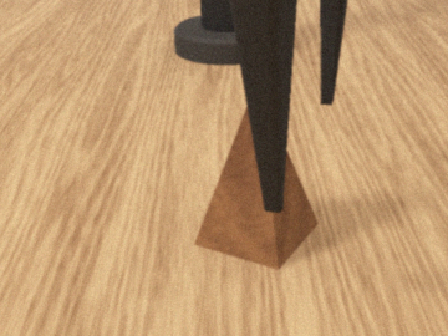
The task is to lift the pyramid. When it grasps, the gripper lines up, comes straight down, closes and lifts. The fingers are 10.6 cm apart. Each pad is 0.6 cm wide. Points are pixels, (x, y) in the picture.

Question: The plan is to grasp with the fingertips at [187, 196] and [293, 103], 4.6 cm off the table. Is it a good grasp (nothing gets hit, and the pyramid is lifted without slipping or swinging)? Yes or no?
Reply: Yes
